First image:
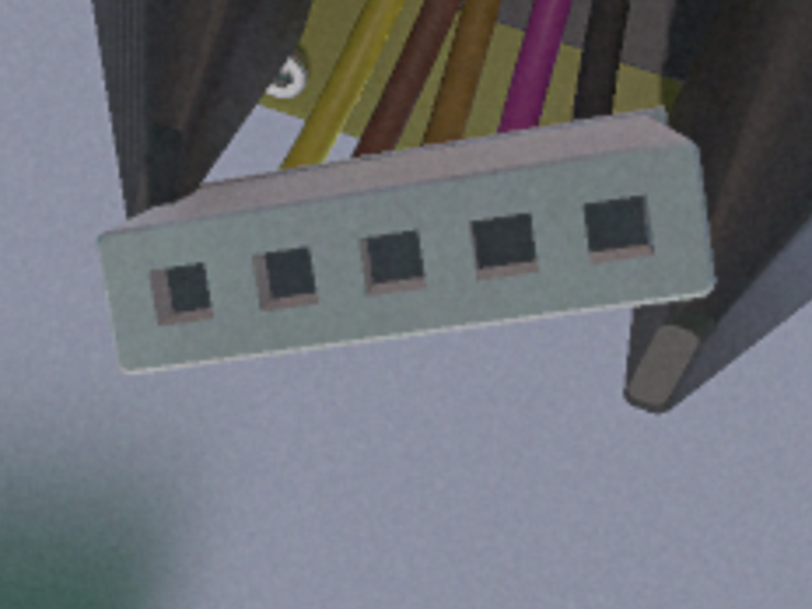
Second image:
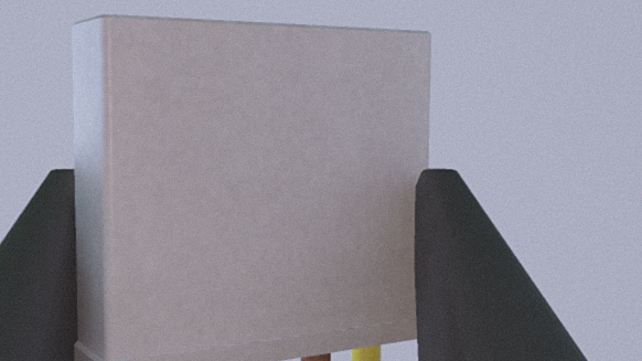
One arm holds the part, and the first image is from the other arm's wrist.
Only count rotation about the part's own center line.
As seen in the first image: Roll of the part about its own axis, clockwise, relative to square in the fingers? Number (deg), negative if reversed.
-29
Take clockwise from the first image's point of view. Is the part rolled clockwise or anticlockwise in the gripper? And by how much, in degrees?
29 deg anticlockwise
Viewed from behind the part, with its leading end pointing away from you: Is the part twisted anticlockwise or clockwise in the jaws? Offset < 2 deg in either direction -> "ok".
clockwise
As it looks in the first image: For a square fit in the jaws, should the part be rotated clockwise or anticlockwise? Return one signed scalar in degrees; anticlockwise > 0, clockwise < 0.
-29
